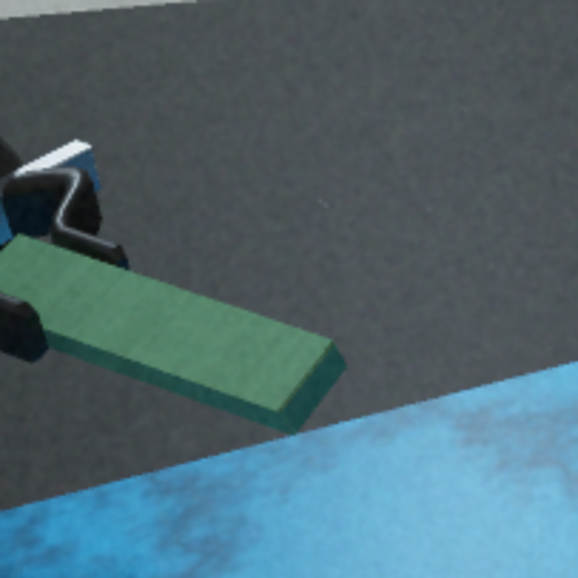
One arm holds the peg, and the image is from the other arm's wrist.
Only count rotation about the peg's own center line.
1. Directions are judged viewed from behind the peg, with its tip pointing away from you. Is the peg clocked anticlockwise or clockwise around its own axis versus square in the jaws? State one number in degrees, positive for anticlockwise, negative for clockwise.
-19
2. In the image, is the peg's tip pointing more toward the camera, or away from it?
Toward
